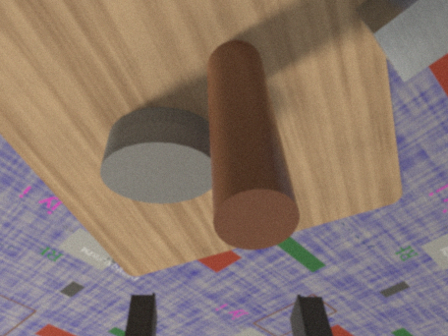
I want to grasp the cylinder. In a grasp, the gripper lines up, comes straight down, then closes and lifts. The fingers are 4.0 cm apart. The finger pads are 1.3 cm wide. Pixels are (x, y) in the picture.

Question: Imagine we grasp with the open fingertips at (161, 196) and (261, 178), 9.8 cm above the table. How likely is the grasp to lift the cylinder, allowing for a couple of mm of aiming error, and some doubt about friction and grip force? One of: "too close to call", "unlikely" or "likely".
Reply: unlikely
